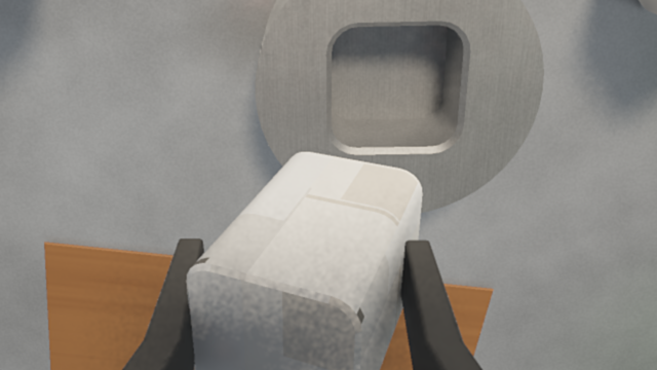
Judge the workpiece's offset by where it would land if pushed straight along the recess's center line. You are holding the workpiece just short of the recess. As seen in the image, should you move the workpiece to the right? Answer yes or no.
Yes
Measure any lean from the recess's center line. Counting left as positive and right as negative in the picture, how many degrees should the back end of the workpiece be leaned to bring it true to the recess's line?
-21°
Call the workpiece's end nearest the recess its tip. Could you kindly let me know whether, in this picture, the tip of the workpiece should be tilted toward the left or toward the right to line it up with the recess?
The tip should be tilted toward the left.
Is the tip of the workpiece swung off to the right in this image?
Yes.
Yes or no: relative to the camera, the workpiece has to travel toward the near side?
Yes
